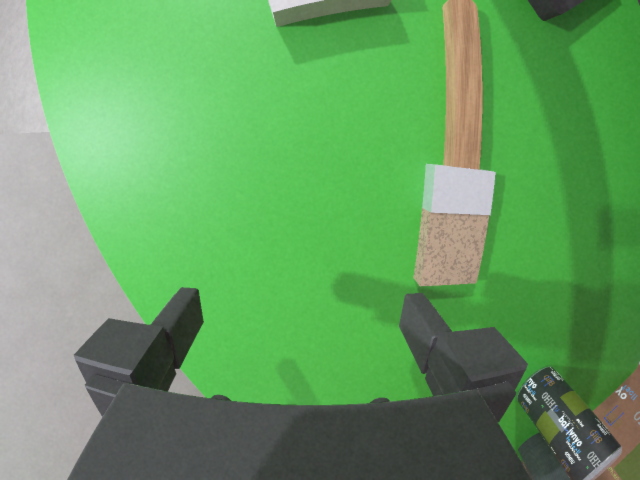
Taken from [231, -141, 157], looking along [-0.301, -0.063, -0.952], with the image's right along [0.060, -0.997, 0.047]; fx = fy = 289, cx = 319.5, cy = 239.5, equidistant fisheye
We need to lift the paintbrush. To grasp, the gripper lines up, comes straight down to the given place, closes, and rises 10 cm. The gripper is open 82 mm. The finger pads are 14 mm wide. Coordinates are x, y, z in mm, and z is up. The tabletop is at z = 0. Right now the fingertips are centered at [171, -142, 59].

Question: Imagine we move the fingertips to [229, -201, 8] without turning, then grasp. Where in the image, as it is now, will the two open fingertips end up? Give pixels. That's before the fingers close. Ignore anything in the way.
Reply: [343, 159] and [480, 173]

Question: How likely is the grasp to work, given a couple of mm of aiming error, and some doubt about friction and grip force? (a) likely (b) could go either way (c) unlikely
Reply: c
